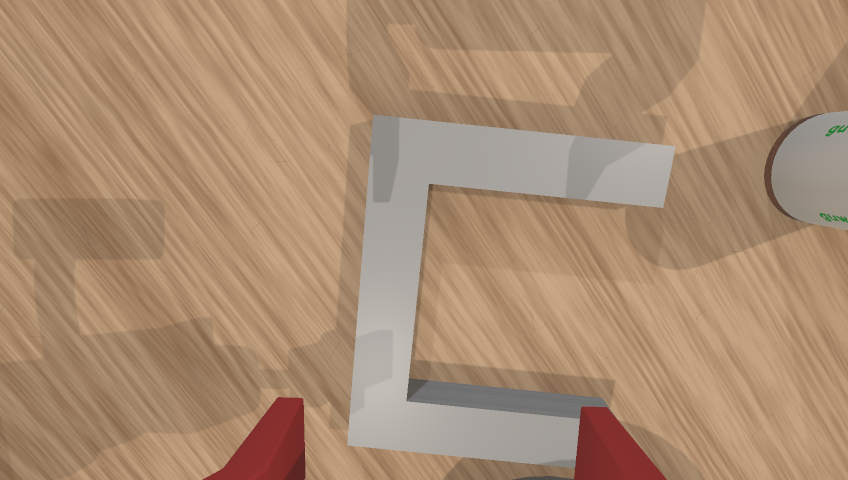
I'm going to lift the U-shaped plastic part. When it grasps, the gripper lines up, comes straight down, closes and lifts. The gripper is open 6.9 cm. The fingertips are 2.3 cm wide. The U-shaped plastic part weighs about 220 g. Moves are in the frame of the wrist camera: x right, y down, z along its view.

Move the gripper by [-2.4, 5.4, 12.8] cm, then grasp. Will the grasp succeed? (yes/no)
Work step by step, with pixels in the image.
Open fingertips: [322, 435] and [451, 439]
Their height above the table: 1.1 cm
Way in: a finger hits the U-shaped plastic part at [454, 433].
Answer: no
